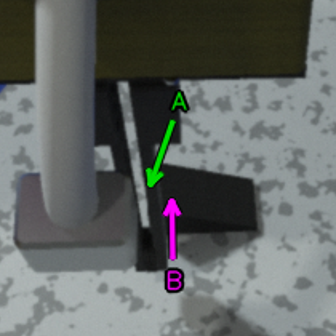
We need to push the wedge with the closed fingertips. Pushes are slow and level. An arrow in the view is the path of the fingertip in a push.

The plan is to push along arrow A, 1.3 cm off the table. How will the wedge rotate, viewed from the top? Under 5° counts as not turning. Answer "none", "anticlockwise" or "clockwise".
anticlockwise

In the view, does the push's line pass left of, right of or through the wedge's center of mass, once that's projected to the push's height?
Left of it

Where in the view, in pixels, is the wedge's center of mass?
[189, 200]

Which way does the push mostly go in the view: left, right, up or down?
down

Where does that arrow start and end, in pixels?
From [172, 122] to [150, 184]
